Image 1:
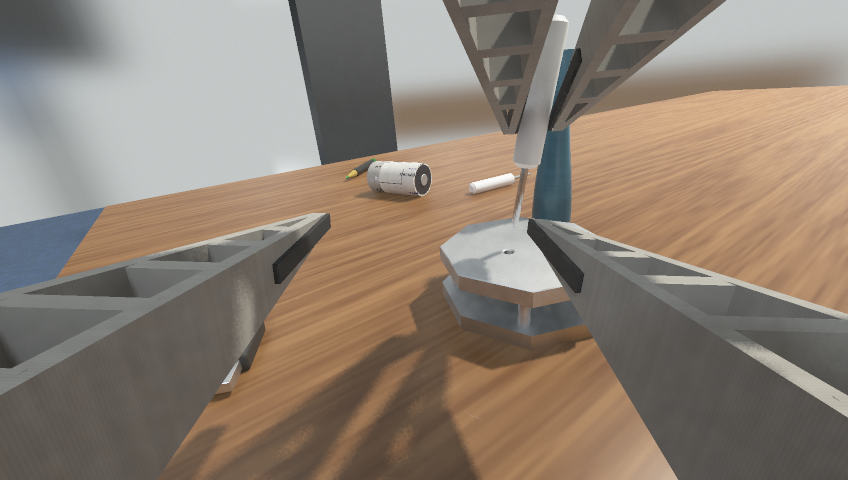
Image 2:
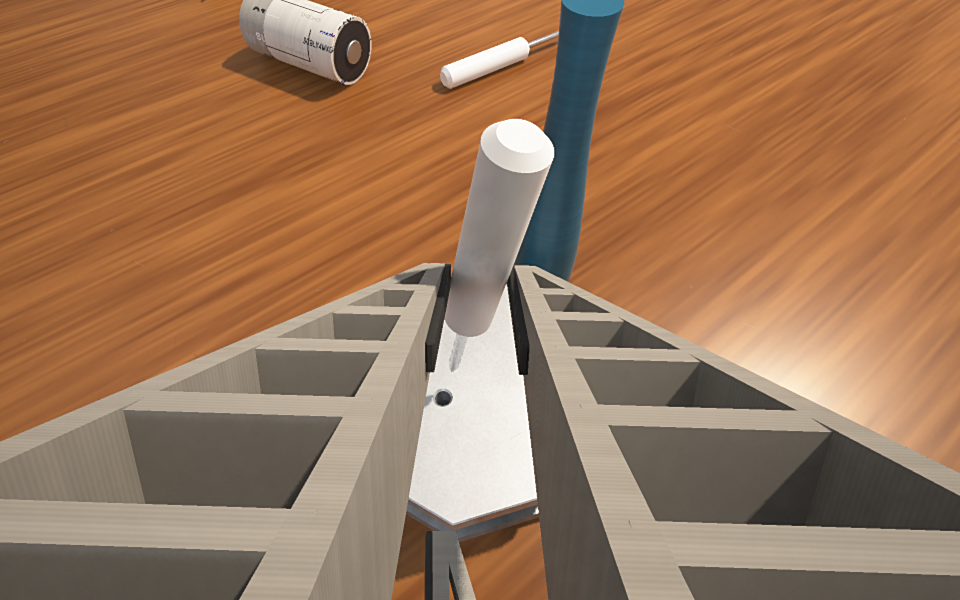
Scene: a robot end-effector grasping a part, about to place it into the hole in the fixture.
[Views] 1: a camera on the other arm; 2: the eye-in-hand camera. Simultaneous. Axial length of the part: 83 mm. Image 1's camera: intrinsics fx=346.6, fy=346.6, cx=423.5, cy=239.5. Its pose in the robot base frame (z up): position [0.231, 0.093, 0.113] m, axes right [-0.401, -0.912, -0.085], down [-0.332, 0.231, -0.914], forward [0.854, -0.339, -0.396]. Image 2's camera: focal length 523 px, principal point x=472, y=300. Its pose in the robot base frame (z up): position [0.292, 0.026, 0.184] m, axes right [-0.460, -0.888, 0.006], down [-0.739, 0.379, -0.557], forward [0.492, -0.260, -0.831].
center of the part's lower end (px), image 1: x=513, y=229
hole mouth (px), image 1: x=508, y=251
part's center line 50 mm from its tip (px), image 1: x=535, y=114
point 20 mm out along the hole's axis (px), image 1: x=509, y=210
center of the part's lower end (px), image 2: x=451, y=371
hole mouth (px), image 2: x=442, y=397
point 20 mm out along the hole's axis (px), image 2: x=439, y=366
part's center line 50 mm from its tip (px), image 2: x=482, y=267
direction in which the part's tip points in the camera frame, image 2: [-0.16, 0.53, 0.83]
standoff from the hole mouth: 9.2 mm
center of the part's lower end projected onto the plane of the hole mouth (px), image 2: x=452, y=385
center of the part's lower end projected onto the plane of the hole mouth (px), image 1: x=513, y=247

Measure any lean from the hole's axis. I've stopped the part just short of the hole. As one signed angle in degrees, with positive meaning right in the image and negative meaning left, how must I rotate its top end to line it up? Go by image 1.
-8.7°

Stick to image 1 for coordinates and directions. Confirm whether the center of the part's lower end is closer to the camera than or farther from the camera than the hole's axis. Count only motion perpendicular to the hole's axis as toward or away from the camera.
farther

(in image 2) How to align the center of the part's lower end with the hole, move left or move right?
left

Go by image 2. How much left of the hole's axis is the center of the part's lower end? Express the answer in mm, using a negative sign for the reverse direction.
-3.1
